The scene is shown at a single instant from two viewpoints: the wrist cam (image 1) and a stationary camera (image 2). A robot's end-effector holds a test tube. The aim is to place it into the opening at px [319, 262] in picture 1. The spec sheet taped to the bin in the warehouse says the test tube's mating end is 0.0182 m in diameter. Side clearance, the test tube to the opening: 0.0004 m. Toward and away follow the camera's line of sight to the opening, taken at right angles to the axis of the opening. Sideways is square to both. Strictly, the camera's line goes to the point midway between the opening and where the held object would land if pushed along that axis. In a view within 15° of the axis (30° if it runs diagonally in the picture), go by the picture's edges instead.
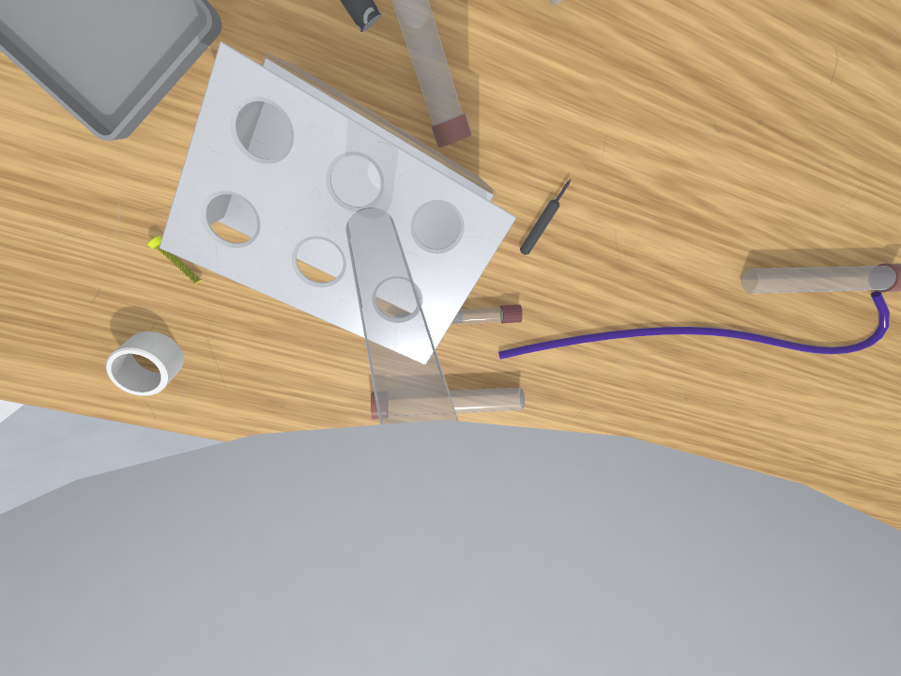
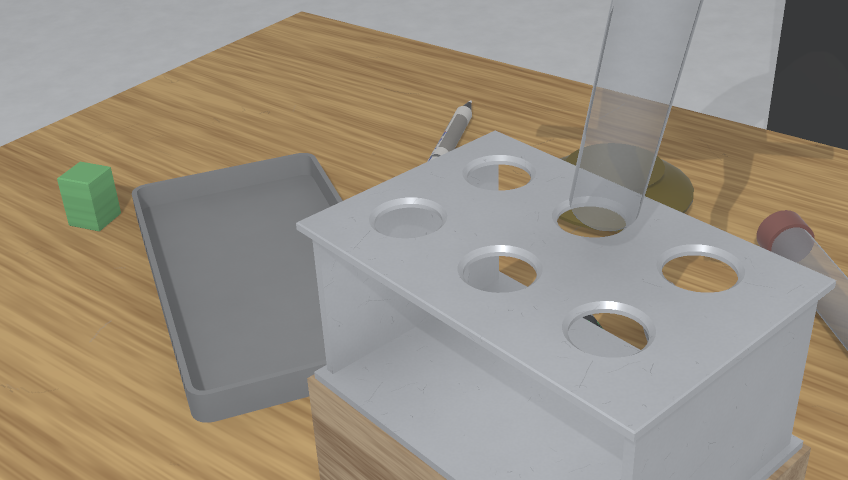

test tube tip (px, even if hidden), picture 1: (370,228)
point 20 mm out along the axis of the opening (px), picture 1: (309,279)
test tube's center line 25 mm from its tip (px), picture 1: (380,267)
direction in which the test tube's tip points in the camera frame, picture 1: [-0.25, -0.70, 0.67]
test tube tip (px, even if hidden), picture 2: (604,205)
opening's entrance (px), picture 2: (499,268)
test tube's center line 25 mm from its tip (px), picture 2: (621,139)
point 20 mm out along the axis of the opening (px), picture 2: (499,201)
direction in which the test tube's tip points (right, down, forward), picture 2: [-0.03, 0.60, 0.80]
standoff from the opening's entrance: 12.7 mm
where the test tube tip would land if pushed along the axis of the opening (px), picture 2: (601,246)
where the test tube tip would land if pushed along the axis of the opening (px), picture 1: (372,220)
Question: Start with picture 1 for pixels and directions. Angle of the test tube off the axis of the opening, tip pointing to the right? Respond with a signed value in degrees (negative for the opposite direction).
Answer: -17
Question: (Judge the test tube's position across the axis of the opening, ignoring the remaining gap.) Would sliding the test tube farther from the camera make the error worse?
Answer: No
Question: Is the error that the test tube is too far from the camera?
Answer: No
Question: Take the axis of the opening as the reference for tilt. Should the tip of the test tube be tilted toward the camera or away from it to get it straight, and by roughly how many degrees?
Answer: Away from the camera, 11°
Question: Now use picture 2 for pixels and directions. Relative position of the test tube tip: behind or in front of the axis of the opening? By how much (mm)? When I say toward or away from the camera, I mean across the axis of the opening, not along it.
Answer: 11.5 mm behind
